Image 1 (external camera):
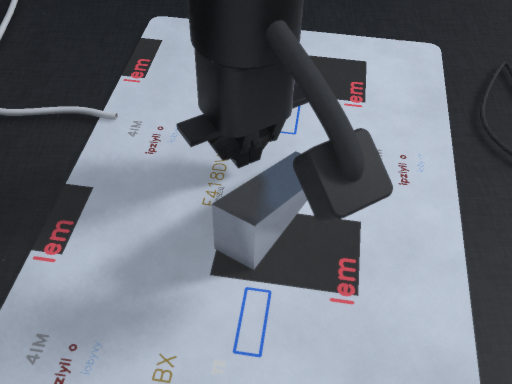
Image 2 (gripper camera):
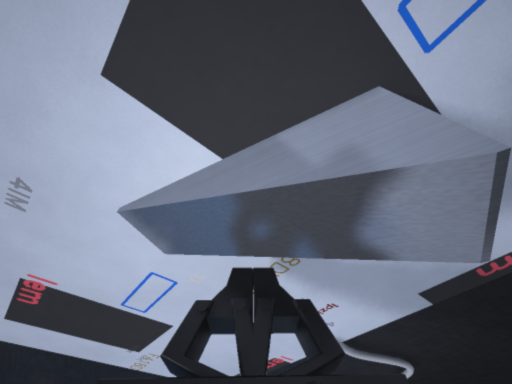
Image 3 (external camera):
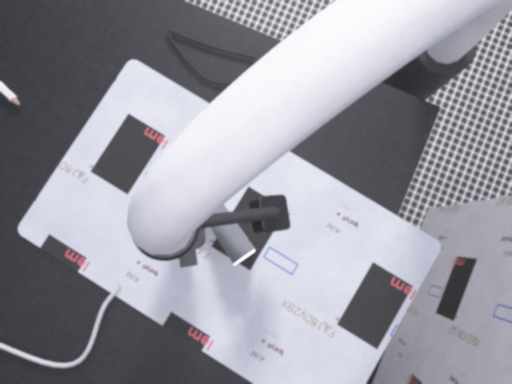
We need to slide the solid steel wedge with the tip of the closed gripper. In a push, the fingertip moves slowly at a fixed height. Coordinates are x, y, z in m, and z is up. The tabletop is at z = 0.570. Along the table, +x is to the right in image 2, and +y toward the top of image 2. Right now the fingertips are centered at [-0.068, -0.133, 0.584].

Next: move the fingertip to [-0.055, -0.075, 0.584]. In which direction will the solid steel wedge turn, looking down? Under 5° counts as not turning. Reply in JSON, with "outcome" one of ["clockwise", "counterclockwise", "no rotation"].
{"outcome": "clockwise"}
